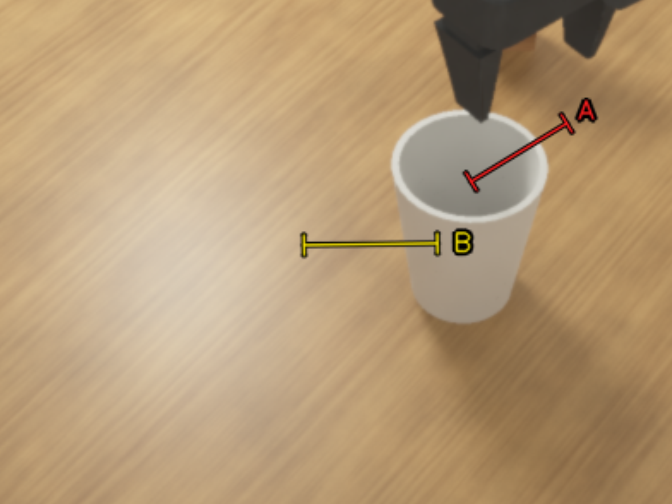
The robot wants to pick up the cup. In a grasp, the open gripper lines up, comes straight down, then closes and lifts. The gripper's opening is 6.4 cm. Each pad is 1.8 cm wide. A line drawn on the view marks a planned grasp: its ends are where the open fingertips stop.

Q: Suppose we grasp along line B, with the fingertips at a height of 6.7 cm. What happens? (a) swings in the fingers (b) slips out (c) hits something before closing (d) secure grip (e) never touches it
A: c
